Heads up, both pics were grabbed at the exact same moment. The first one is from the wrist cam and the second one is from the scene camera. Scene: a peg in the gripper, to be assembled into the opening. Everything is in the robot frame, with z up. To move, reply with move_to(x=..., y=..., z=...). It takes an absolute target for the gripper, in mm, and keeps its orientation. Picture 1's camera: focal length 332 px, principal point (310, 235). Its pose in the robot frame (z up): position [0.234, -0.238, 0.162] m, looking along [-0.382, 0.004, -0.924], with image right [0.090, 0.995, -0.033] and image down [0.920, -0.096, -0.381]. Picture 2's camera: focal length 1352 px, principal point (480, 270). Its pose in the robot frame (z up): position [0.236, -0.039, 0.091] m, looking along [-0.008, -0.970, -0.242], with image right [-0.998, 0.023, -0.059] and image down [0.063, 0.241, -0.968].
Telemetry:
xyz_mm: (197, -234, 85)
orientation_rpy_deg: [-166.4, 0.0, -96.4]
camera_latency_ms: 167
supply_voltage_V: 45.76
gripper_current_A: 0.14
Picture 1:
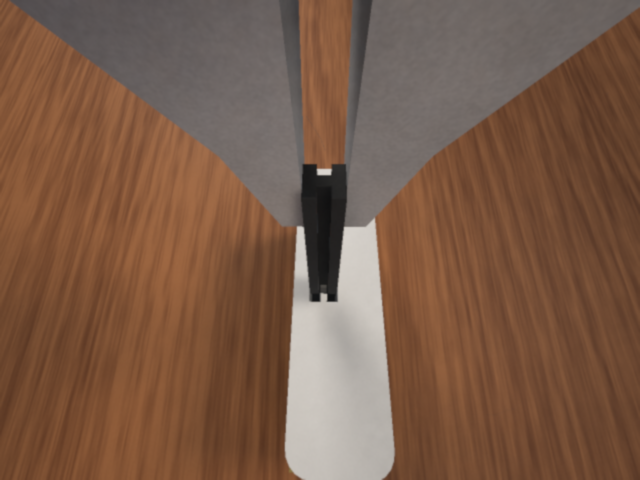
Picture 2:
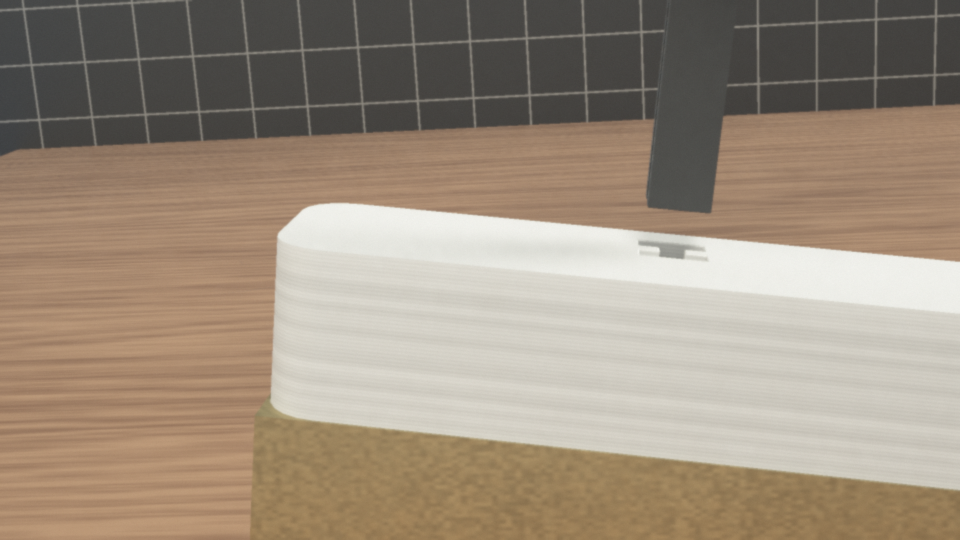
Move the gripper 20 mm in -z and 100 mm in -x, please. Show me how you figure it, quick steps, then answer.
Now at (197, -234, 85)
Move by (-100, 0, -20)
x: 197 - 100 = 97
y: -234 + 0 = -234
z: 85 - 20 = 65
=> move_to(x=97, y=-234, z=65)
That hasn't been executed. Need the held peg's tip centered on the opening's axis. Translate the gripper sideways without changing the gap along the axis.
move_to(x=197, y=-234, z=85)
